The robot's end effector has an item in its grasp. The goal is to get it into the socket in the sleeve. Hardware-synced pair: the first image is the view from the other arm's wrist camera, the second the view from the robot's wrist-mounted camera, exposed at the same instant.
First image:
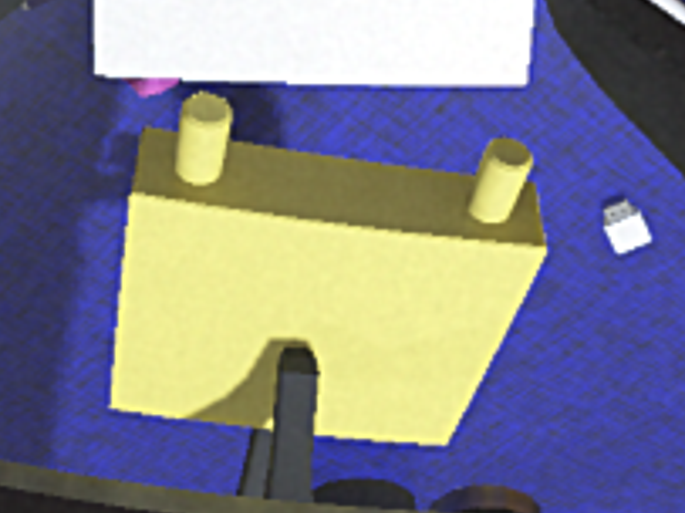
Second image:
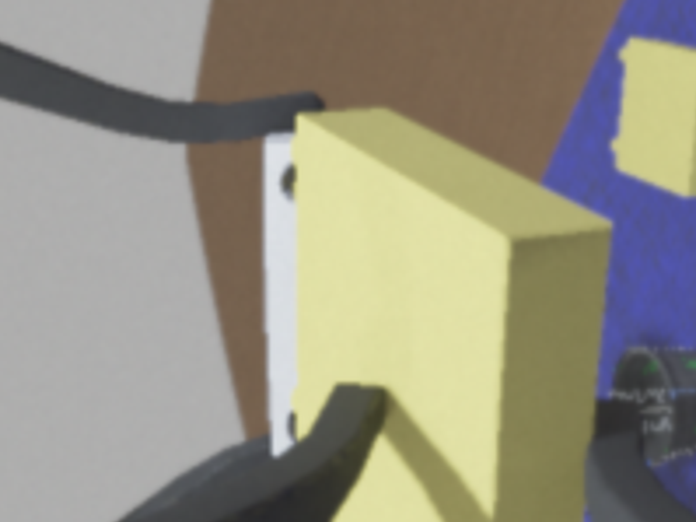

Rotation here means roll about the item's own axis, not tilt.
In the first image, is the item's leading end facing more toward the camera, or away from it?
Toward
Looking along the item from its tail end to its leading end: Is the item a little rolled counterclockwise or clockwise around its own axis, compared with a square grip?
Clockwise
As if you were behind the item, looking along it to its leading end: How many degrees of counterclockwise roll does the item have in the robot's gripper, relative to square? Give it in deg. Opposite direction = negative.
-2
